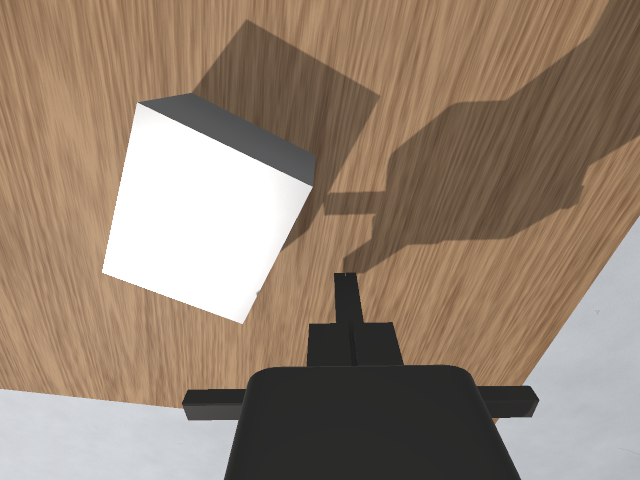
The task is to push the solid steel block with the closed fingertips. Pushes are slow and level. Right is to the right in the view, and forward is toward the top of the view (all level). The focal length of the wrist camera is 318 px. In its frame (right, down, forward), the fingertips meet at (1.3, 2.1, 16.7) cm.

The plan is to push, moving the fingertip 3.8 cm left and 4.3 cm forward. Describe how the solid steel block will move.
It slides, and turns counterclockwise by about 10° (seen from above).

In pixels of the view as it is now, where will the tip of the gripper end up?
(267, 202)
